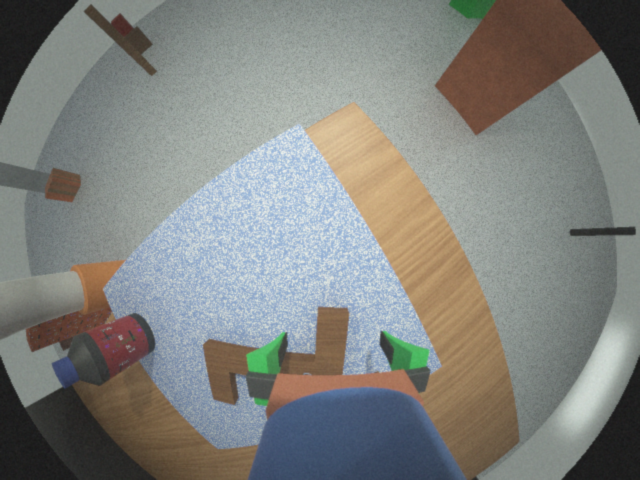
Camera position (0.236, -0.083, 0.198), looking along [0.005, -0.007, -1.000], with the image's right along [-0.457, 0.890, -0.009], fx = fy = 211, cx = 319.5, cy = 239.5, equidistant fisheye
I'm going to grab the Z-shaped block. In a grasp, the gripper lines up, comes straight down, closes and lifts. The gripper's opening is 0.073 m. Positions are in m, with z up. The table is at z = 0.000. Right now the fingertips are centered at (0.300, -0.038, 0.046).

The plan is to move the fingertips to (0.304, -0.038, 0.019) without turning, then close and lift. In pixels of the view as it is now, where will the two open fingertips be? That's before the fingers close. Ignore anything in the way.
(290, 328) and (370, 328)

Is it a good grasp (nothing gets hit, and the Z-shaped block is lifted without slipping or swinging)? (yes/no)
no

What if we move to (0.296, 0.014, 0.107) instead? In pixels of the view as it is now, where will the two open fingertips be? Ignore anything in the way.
(359, 411) and (465, 389)

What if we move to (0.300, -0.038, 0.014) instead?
(292, 323) and (371, 323)

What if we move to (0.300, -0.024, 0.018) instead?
(306, 331) and (384, 329)

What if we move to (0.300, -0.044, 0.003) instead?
(289, 316) and (363, 316)

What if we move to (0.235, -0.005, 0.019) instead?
(360, 279) and (433, 276)

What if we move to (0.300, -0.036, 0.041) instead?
(291, 336) and (381, 335)
